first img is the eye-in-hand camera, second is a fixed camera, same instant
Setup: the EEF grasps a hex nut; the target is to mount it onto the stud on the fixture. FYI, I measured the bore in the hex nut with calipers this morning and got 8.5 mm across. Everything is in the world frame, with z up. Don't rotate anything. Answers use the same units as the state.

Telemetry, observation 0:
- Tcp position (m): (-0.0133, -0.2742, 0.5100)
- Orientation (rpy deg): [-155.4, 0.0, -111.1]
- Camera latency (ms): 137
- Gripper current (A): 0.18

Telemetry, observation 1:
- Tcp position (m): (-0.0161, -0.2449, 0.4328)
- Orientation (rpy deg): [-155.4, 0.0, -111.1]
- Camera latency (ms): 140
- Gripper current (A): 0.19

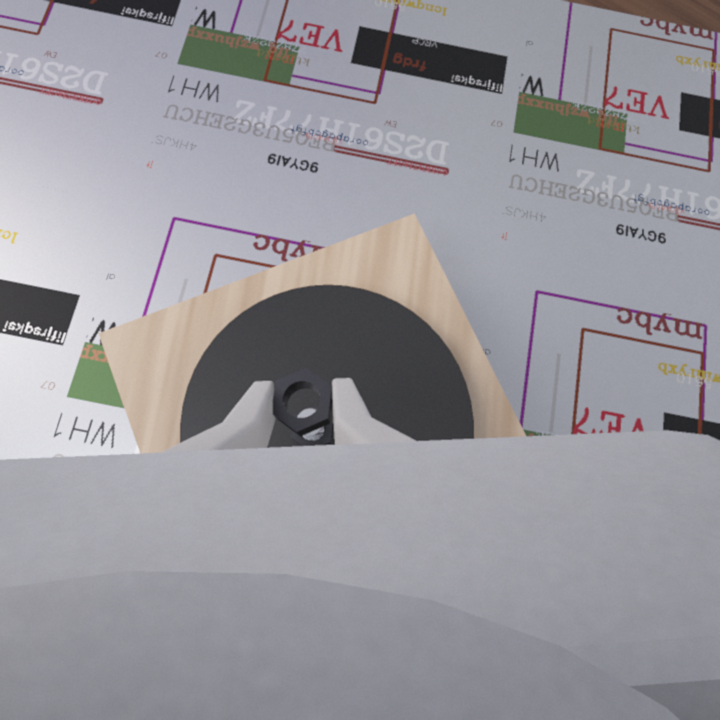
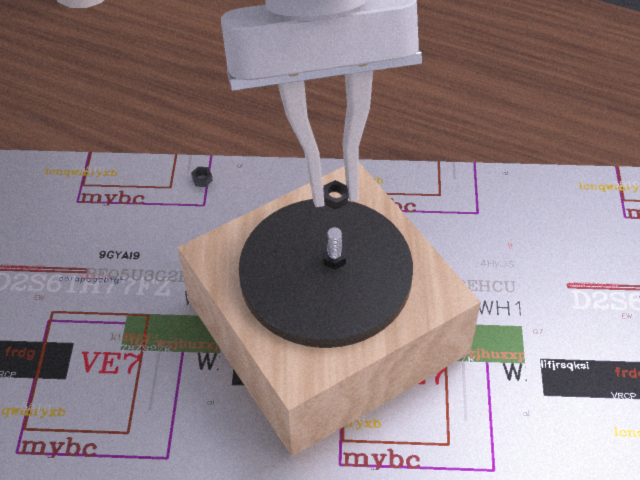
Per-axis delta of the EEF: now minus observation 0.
(-0.0028, 0.0293, -0.0772)
